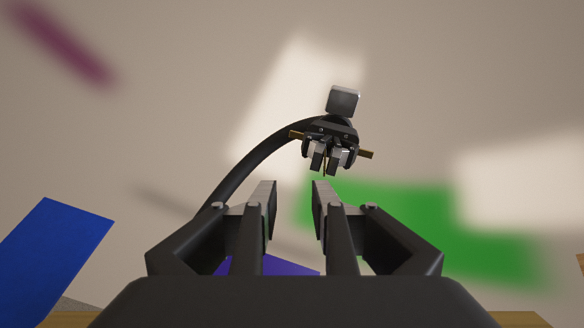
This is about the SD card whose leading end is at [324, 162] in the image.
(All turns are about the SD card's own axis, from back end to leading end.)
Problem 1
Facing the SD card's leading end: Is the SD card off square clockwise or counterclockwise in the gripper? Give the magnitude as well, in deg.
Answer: counterclockwise, 13°
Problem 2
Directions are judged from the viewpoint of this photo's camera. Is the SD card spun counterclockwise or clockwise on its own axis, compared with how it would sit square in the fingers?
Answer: counterclockwise
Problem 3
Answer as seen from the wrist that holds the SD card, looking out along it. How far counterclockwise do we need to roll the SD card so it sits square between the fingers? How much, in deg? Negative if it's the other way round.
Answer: 13
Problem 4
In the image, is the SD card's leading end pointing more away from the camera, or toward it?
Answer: toward
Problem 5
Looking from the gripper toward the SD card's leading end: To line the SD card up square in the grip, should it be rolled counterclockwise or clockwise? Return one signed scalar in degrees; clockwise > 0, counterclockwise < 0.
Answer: -13
